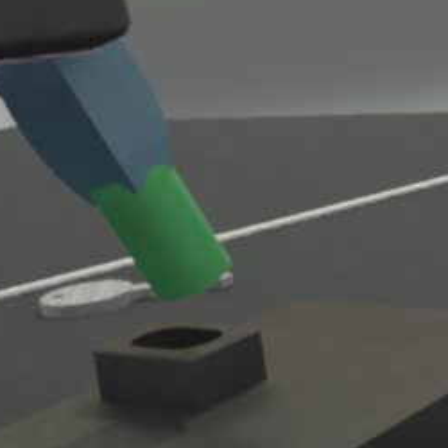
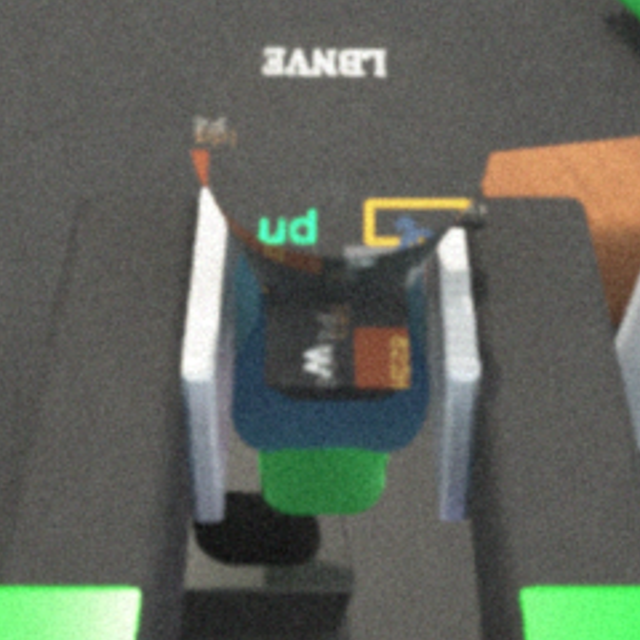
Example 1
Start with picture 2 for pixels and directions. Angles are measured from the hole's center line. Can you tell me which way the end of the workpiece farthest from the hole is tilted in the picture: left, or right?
Left
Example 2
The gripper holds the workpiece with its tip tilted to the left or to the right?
The tip is tilted to the right.
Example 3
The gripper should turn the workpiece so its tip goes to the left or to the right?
So the tip goes to the left.
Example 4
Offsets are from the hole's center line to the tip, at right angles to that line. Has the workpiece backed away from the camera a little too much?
Yes
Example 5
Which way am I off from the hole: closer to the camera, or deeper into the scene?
Deeper into the scene.
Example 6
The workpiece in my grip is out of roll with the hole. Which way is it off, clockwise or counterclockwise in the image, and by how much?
Clockwise, by 7°.
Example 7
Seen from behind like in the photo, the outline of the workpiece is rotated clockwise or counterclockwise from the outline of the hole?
clockwise
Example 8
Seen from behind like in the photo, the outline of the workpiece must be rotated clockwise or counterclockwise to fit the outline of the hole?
counterclockwise
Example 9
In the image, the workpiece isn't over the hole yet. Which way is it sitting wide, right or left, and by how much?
Right, 5.5 mm
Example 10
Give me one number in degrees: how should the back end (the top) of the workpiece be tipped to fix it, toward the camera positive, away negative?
-23°
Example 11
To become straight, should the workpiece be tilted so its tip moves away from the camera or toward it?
It should be tilted so its tip moves toward the camera.
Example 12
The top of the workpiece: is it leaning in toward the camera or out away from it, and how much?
In toward the camera, 23 degrees
